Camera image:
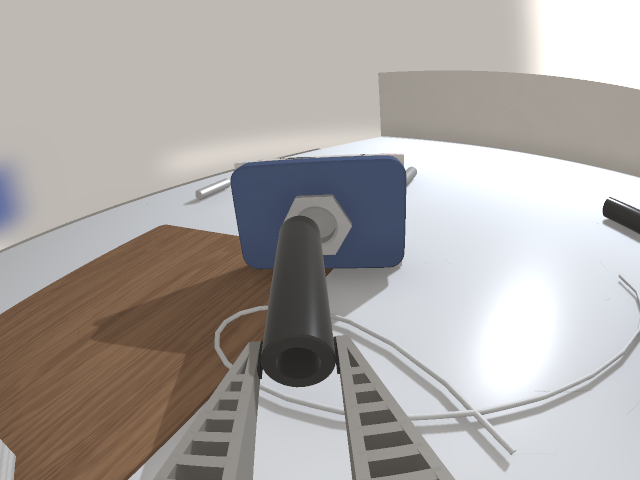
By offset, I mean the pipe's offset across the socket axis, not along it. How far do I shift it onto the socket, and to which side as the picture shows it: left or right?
8.3 mm to the right
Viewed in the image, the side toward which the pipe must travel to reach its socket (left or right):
Right
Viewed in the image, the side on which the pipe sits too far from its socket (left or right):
Left
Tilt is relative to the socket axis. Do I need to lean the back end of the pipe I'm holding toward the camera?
No.
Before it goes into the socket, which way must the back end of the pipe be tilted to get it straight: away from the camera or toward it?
The back end must be tilted 3.4° away from the camera.
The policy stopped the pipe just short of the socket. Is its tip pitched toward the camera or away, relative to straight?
Its tip is pitched away from the camera.
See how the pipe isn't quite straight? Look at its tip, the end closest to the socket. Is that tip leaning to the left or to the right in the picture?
Left
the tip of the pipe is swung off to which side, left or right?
left
